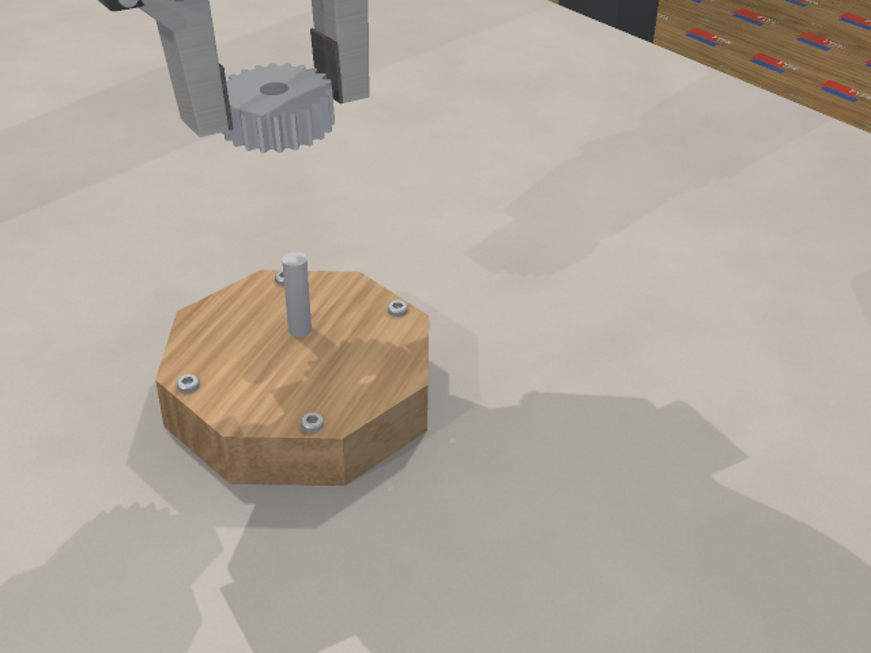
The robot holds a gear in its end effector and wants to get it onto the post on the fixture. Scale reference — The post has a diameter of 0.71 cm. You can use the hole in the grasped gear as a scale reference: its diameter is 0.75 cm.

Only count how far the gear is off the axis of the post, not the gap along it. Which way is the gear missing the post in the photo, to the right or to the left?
It's missing it to the left.
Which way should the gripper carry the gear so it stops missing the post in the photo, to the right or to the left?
It should carry it to the right.
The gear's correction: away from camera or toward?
Toward the camera.
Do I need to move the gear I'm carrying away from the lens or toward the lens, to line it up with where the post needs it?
I need to move it toward the lens.
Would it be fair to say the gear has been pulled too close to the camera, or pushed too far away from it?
pushed
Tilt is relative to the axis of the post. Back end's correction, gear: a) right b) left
a
